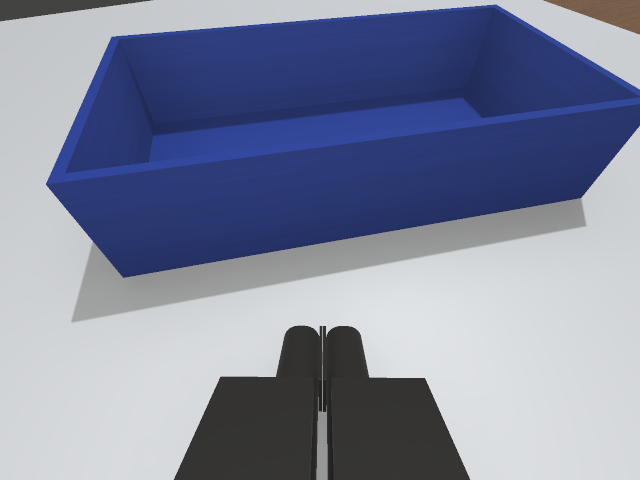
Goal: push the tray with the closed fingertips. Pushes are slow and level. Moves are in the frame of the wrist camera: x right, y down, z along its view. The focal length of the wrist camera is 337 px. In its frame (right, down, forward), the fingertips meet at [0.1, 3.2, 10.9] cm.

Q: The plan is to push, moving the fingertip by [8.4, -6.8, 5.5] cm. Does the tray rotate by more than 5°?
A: Yes.
